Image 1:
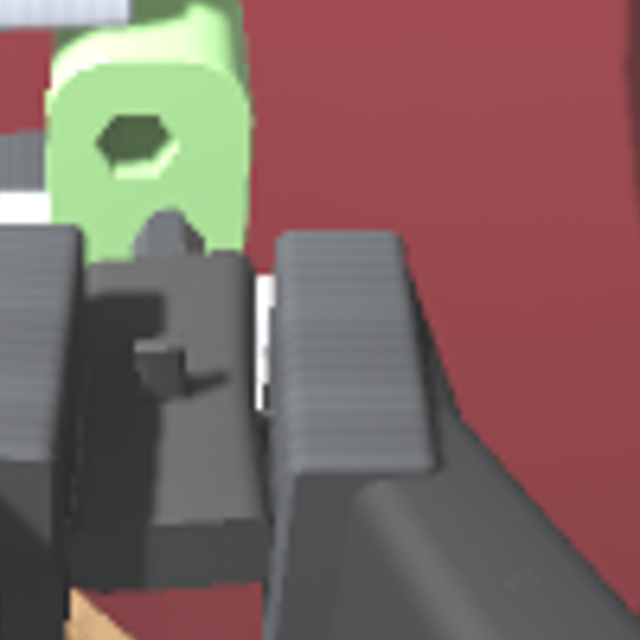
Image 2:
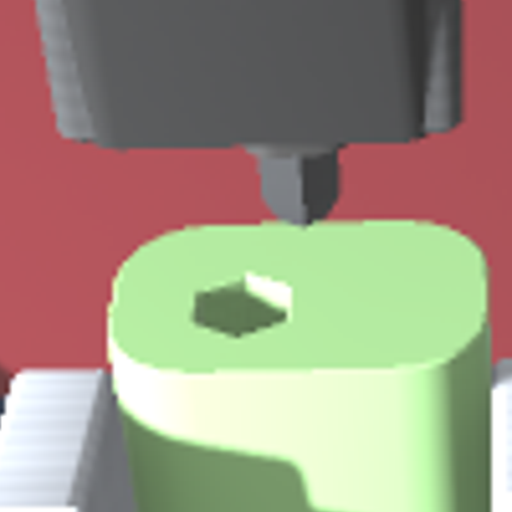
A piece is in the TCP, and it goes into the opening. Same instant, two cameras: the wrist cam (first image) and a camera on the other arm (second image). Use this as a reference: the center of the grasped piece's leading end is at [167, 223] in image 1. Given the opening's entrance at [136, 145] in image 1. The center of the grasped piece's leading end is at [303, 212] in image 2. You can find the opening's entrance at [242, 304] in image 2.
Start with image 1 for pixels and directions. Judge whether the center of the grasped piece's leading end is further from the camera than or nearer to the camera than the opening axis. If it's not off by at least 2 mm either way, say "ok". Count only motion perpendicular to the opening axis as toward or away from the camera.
further

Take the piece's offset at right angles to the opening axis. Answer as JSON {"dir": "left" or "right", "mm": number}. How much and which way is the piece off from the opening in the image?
{"dir": "right", "mm": 2.4}

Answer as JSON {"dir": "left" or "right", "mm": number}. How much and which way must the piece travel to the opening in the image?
{"dir": "left", "mm": 2.4}

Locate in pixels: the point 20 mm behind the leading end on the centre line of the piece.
[170, 403]

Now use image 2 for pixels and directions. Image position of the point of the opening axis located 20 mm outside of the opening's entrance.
[208, 10]

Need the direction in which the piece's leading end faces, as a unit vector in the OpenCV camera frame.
[0.01, 0.79, 0.62]

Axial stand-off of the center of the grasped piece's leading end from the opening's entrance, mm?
4.9 mm

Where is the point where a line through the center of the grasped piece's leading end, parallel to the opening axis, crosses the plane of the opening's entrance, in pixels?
[309, 279]

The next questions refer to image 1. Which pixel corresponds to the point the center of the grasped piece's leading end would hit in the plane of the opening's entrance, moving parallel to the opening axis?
[167, 186]

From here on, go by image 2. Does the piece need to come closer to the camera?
Yes.

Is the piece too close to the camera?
No.
